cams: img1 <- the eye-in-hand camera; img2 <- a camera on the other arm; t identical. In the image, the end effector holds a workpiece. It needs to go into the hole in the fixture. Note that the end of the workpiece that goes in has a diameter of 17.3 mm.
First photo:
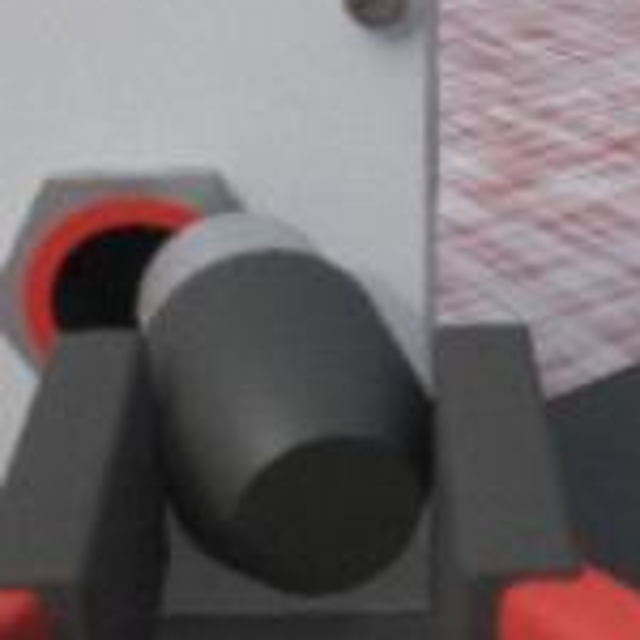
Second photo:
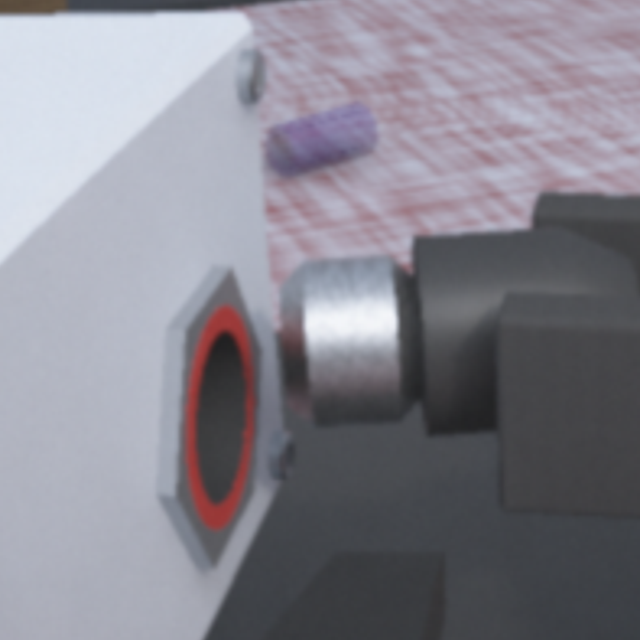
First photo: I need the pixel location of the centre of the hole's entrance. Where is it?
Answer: [143, 307]
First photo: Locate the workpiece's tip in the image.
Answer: [231, 290]
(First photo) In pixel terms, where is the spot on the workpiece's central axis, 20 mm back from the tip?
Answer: [279, 401]
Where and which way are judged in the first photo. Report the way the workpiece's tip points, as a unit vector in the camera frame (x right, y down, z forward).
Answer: [-0.25, -0.49, 0.84]
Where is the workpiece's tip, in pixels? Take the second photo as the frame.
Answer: [284, 346]
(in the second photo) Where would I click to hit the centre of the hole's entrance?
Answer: [222, 417]
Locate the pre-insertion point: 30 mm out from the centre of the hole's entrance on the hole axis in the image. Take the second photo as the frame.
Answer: [520, 433]
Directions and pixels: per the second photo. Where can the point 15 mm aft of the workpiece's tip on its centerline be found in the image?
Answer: [429, 335]
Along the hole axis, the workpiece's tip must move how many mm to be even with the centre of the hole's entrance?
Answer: 4 mm
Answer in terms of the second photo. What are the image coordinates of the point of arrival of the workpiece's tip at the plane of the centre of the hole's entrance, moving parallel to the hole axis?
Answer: [243, 344]
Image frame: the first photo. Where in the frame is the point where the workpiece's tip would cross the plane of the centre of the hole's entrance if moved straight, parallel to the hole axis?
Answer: [234, 268]
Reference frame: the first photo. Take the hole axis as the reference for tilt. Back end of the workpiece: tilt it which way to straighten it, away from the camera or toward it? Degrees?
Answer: Away from the camera, 4°
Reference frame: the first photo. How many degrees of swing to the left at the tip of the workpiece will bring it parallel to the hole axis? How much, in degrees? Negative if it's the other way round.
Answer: -14
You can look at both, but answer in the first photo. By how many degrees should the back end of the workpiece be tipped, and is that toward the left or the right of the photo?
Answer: 14°, toward the left.
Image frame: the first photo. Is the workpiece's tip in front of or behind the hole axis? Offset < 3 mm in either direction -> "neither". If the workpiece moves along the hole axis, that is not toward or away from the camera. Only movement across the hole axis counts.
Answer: in front
